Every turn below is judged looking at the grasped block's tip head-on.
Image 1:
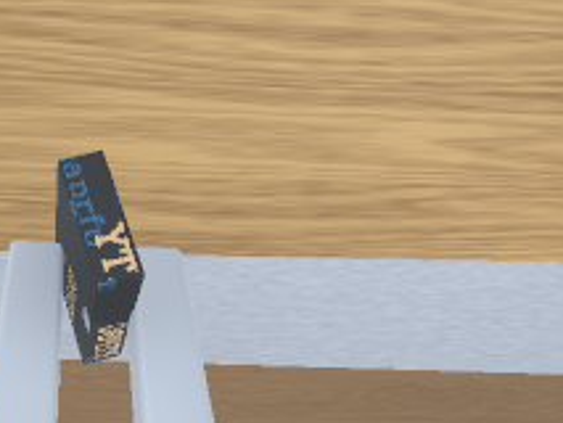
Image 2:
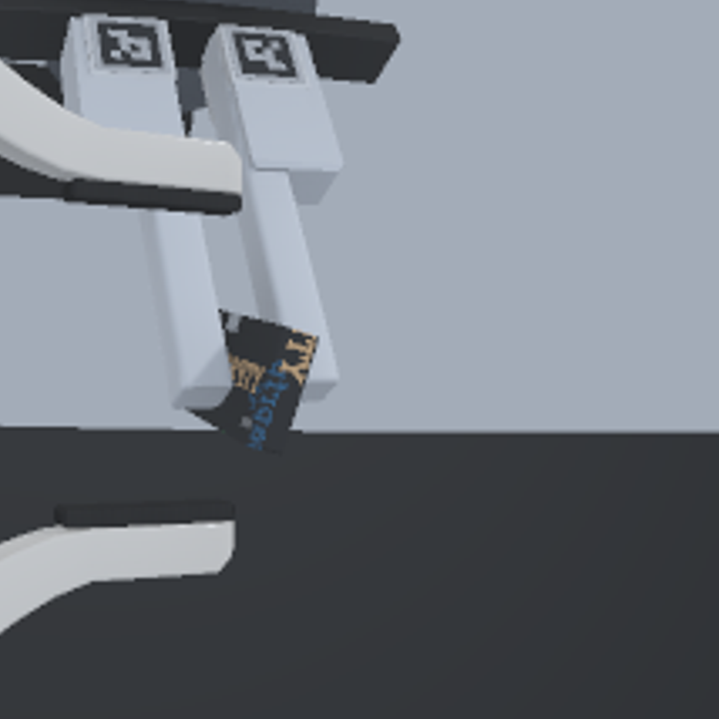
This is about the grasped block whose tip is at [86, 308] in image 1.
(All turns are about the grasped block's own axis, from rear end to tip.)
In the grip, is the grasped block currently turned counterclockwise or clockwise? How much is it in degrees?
Clockwise, 18°
